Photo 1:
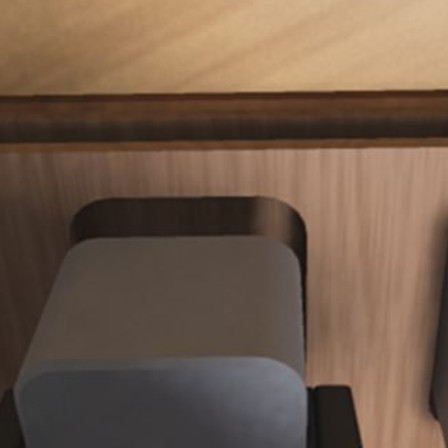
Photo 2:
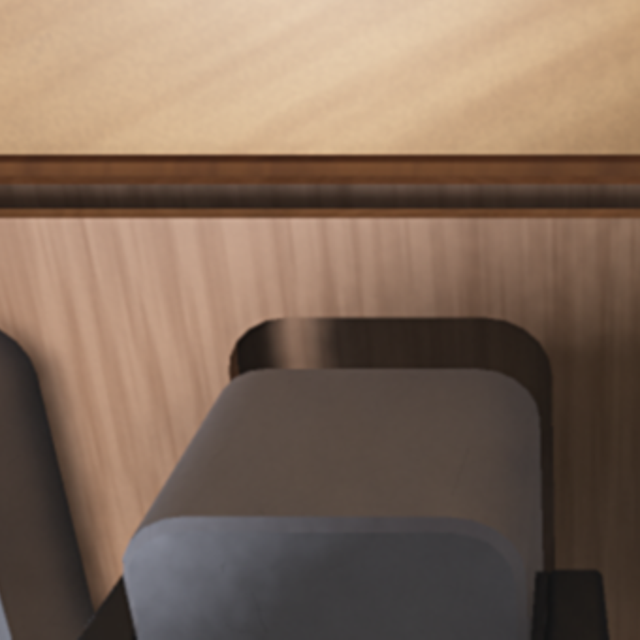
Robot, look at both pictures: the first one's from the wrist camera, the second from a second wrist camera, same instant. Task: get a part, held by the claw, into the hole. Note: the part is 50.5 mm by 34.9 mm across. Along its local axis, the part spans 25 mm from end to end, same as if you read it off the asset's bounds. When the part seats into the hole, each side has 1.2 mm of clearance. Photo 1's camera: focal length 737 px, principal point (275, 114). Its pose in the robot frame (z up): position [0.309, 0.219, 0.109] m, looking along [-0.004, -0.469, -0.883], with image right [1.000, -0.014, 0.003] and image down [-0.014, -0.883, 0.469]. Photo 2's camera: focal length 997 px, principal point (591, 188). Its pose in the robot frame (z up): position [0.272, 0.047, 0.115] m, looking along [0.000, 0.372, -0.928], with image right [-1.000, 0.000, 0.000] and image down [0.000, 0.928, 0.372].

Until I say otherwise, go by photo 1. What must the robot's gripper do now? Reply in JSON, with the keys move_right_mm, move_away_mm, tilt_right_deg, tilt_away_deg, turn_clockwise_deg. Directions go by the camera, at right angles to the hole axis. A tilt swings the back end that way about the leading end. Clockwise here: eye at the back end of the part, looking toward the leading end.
{"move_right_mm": 0.2, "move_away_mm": 0.1, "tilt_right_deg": 0, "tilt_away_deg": 0, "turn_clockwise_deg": 0}
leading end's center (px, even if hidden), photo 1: (190, 361)
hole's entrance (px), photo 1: (196, 326)
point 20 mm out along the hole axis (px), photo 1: (183, 426)
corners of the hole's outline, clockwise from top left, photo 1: (62, 198), (307, 195), (305, 432), (104, 434)
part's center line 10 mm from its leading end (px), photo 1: (183, 412)
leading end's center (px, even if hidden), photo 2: (392, 552)
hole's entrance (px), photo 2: (402, 507)
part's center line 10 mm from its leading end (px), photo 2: (374, 619)
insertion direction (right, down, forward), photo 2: [0.00, -0.37, 0.93]
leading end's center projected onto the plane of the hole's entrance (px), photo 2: (403, 507)
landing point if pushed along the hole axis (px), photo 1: (194, 326)
